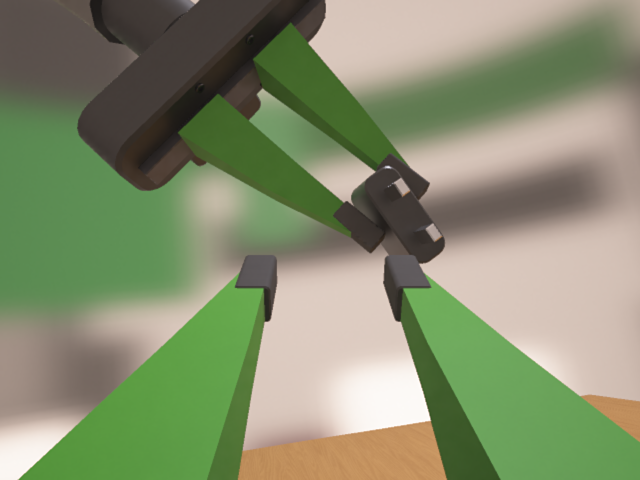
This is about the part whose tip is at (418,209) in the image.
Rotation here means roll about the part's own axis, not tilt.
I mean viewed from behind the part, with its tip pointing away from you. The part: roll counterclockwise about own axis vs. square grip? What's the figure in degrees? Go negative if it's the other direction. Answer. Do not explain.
12
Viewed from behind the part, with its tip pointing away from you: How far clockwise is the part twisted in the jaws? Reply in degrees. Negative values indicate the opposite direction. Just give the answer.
-12
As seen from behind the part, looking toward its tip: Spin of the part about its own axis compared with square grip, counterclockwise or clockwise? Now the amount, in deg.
counterclockwise, 12°
